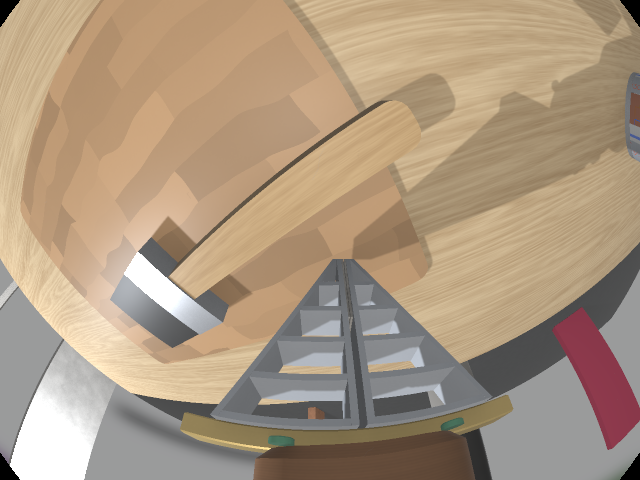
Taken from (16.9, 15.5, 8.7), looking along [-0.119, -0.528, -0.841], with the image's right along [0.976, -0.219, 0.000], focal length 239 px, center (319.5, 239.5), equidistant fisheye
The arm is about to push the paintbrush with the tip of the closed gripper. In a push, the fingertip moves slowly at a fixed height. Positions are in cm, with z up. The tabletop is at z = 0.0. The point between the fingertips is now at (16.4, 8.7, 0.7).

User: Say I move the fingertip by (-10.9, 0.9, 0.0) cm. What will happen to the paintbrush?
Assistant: It slides along with almost no turn.

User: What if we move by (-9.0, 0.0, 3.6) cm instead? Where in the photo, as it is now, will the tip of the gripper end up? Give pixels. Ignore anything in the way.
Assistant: (151, 346)

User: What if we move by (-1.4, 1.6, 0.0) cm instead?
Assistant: (300, 245)
